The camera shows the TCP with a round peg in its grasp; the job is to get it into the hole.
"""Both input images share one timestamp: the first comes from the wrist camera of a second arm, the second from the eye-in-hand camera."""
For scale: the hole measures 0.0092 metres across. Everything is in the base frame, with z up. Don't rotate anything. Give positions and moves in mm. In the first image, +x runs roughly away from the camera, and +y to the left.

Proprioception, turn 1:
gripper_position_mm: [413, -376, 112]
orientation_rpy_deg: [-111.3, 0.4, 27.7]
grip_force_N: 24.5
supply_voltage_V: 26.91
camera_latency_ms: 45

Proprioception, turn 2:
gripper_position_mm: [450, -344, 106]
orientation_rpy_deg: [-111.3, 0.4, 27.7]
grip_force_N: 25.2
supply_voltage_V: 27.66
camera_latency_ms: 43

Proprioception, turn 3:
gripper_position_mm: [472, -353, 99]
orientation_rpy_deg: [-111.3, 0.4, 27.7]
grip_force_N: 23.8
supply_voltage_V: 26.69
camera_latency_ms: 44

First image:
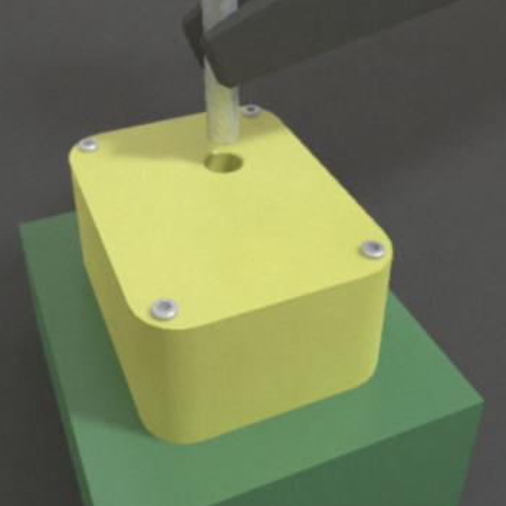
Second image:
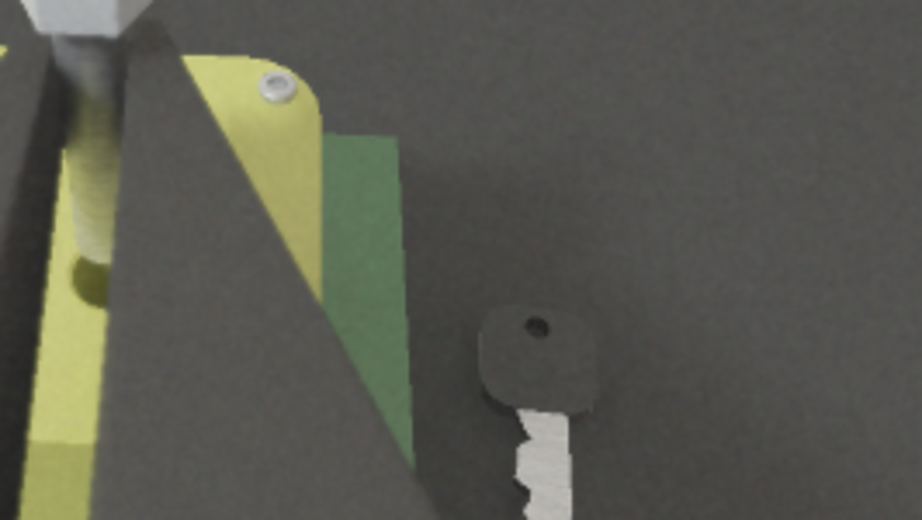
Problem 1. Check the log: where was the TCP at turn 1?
[413, -376, 112]
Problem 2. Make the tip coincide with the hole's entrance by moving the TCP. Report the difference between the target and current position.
[0, 0, -6]
